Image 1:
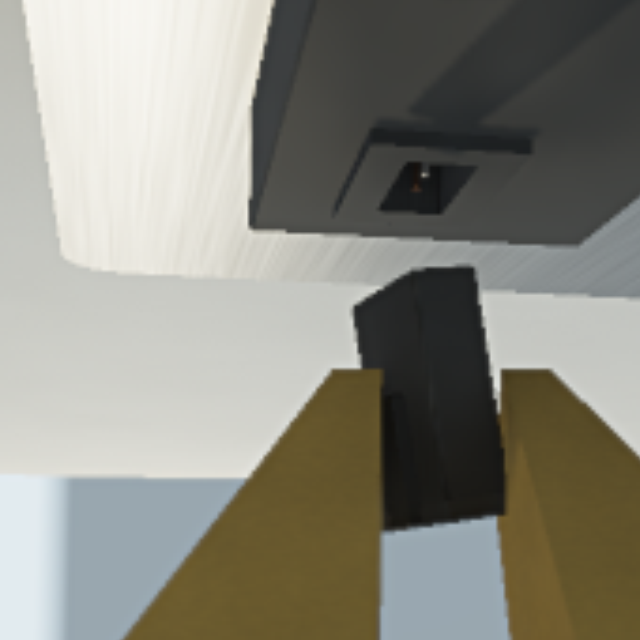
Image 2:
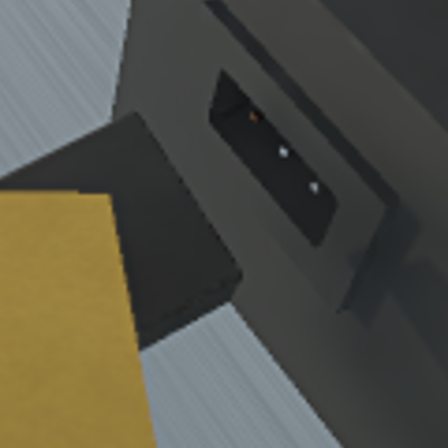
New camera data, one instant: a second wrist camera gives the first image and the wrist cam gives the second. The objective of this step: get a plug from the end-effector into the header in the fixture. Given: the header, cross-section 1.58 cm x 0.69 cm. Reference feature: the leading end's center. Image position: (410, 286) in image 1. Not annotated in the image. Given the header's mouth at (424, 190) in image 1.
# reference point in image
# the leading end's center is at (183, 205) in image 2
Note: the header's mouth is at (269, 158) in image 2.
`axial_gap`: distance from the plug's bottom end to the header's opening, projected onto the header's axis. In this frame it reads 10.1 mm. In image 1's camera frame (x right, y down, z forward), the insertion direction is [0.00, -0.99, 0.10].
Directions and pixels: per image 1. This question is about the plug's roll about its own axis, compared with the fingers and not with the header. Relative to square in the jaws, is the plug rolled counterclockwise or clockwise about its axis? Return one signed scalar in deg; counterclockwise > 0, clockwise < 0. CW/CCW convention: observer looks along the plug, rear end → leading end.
-23
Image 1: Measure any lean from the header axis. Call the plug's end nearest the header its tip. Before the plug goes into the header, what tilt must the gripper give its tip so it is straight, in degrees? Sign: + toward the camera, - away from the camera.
-3°
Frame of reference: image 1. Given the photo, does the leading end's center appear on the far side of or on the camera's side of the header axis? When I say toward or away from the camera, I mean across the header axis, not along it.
camera's side
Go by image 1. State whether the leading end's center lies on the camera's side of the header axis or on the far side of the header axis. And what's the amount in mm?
2.0 mm to the camera's side
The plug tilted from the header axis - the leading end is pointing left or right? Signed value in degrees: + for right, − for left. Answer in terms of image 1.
-9
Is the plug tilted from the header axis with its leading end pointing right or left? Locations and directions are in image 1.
left
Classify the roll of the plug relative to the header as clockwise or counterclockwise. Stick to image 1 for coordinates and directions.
clockwise
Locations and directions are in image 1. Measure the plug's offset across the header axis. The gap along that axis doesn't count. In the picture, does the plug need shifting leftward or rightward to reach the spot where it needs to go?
It needs shifting rightward.
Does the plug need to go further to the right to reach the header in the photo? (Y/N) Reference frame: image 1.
Y
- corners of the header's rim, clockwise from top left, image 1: (406, 161), (479, 166), (441, 215), (376, 211)
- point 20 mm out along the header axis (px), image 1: (425, 391)
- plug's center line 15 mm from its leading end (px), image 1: (434, 440)
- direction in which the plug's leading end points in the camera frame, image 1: [-0.15, -0.99, 0.06]
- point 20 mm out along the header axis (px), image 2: (60, 252)
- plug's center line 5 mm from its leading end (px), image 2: (128, 234)
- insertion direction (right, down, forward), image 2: [0.85, -0.37, 0.39]
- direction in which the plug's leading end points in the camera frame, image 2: [0.86, -0.44, 0.25]
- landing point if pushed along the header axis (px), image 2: (286, 158)
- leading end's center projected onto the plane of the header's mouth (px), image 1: (410, 183)
